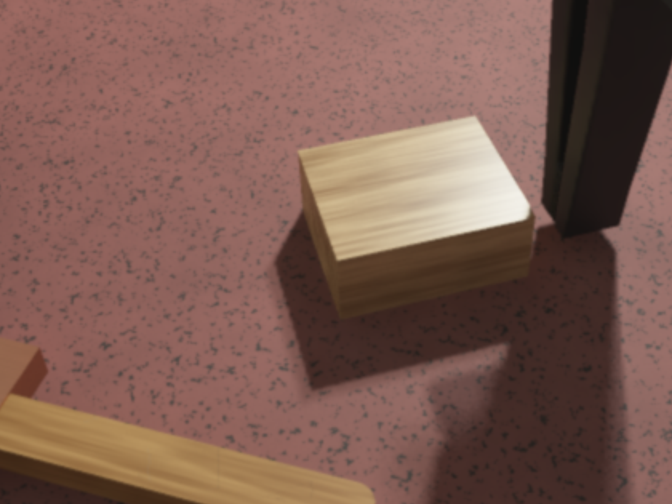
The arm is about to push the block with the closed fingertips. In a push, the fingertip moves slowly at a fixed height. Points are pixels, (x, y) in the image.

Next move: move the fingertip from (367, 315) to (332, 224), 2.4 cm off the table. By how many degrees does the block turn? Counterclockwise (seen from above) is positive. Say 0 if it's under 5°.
-30
